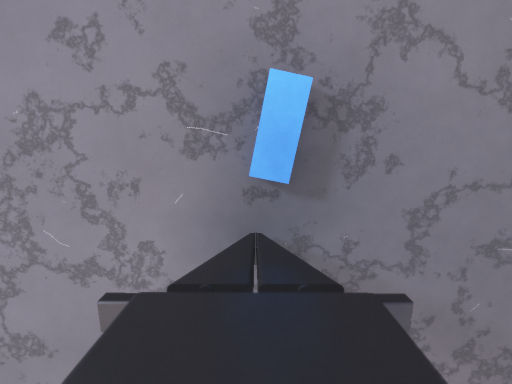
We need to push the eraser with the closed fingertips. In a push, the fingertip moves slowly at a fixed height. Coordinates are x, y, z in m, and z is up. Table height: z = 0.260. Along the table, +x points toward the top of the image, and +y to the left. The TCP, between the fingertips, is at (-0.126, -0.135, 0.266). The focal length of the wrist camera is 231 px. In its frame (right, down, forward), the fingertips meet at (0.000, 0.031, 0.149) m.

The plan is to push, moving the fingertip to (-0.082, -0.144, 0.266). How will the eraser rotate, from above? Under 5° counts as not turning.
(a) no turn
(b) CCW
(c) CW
a
